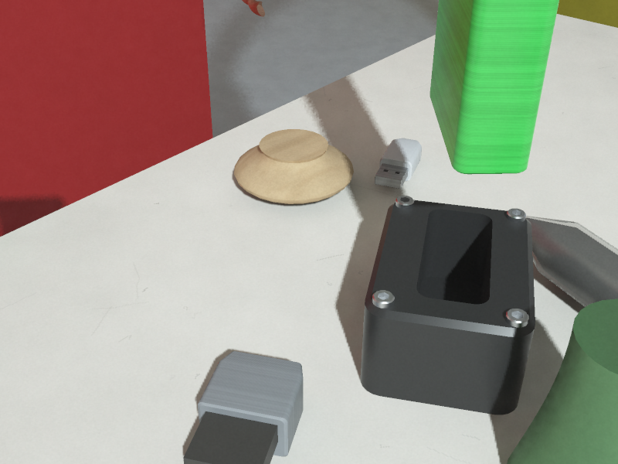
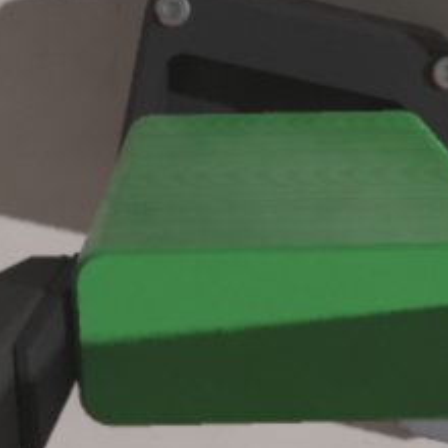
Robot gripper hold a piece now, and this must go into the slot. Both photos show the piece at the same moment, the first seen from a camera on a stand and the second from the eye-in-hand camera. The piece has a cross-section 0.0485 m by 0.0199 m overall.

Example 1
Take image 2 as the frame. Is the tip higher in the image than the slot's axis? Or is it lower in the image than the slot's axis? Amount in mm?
0.3 mm higher
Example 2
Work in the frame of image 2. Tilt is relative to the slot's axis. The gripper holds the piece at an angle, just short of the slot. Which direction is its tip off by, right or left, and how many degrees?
Left, 3 degrees
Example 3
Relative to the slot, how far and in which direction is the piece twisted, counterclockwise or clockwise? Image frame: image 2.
It's twisted 13° counterclockwise.
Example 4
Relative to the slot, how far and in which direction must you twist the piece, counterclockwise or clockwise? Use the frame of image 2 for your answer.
Twist it 13° clockwise.
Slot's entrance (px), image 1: (456, 252)
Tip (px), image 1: (474, 130)
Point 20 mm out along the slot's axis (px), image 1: (464, 198)
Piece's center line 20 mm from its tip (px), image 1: (483, 64)
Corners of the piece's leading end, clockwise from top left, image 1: (430, 93), (489, 92), (526, 173), (456, 174)
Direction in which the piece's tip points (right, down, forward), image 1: [0.00, 0.80, 0.59]
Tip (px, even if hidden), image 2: (276, 172)
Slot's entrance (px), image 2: (279, 130)
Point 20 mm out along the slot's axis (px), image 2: (279, 148)
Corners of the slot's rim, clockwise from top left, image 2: (167, 48), (415, 105), (388, 208), (146, 154)
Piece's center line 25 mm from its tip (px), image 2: (283, 209)
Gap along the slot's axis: 42.6 mm
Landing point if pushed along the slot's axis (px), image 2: (278, 128)
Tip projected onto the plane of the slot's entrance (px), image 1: (457, 251)
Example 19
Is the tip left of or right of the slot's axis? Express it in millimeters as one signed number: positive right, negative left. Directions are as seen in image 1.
0.2
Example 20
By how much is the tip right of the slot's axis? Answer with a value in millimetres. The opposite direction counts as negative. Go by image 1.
0.2
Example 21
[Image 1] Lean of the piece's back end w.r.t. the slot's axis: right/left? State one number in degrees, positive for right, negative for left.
0
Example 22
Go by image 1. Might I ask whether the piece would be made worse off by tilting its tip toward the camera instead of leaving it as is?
No
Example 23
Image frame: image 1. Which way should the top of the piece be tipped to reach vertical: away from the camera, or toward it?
away
